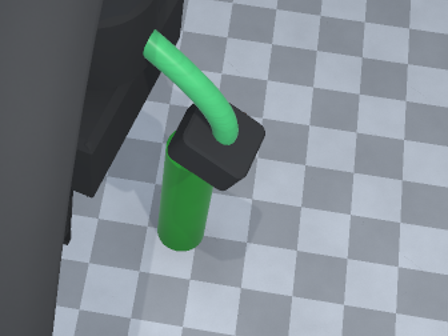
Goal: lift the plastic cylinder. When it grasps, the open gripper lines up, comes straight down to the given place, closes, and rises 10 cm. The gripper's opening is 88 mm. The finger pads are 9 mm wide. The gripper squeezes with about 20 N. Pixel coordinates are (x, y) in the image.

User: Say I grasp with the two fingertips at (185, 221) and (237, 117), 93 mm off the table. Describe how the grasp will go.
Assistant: It slips out as the fingers close.
